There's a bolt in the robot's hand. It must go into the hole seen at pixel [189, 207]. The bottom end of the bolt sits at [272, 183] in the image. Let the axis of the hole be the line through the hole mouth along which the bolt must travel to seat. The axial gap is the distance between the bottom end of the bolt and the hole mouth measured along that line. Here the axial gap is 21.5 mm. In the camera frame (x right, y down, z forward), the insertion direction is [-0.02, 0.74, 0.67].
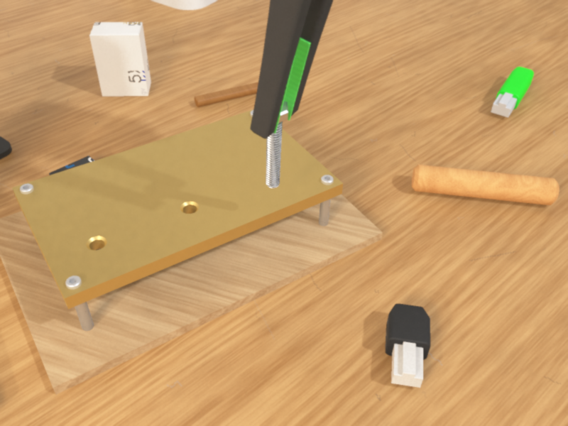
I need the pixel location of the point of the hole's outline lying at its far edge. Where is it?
[189, 202]
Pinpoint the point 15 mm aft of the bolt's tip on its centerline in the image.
[273, 159]
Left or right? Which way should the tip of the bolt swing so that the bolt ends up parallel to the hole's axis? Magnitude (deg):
0°
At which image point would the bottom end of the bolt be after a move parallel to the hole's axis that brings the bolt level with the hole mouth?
[272, 220]
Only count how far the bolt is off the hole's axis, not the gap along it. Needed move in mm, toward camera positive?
-11.6 mm
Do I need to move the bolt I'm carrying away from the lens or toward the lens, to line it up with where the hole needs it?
I need to move it away from the lens.
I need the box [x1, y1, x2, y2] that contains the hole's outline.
[182, 202, 196, 212]
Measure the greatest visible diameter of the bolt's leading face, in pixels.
14
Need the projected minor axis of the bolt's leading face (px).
10
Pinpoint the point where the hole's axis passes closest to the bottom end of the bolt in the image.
[185, 170]
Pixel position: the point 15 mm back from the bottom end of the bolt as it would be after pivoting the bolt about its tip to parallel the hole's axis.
[273, 154]
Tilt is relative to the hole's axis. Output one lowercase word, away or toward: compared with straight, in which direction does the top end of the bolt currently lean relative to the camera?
toward
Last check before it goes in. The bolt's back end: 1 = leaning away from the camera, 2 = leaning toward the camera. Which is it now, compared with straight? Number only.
2
